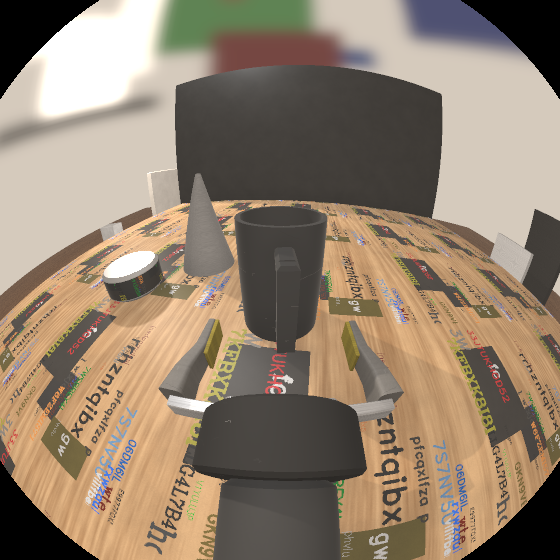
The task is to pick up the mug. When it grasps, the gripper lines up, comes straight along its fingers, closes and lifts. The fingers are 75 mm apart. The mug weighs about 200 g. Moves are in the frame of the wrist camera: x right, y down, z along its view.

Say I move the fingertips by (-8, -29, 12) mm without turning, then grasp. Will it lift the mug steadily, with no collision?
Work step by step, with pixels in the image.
Open fingertips: (213, 280) and (326, 282)
Their height above the table: 61 mm
Way in: clear.
The fingers overlap it by 25 mm from their tips.
Width at the pads: 12 mm
Once gripped, the pads press on it head-on.
Weight: about 200 g
Center of mass: (281, 281)
The pads can hold that.
Answer: Yes.
